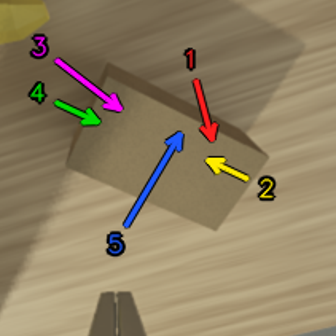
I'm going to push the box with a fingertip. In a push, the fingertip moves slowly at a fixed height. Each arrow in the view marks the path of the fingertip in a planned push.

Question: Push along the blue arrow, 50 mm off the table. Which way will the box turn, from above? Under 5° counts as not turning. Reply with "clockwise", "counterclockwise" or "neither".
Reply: neither
